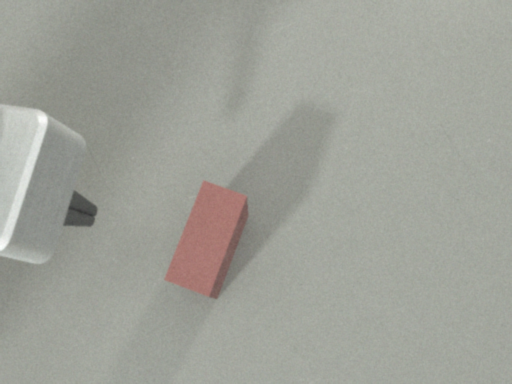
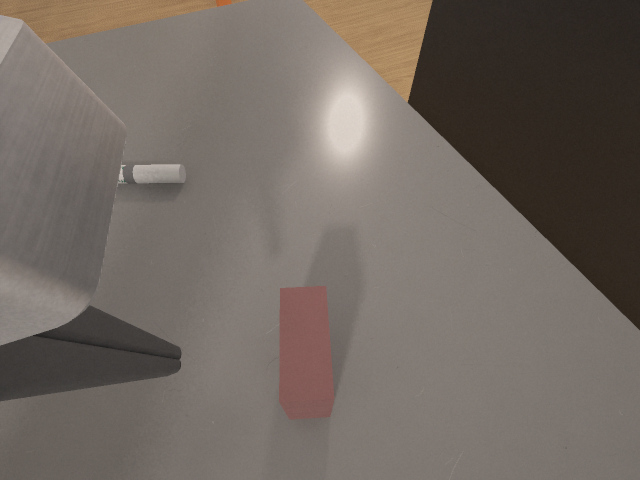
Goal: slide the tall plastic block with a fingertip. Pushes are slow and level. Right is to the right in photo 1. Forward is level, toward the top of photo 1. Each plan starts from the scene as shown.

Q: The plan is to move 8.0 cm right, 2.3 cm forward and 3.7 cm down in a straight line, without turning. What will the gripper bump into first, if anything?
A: The tall plastic block

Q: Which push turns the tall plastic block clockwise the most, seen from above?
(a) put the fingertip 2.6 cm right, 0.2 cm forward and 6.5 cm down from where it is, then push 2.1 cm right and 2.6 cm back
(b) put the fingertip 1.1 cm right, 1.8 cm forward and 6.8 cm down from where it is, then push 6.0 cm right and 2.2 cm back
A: (b)

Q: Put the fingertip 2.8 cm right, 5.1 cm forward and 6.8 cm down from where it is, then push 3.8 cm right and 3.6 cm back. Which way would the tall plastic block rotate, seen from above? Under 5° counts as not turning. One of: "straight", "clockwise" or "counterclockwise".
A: clockwise
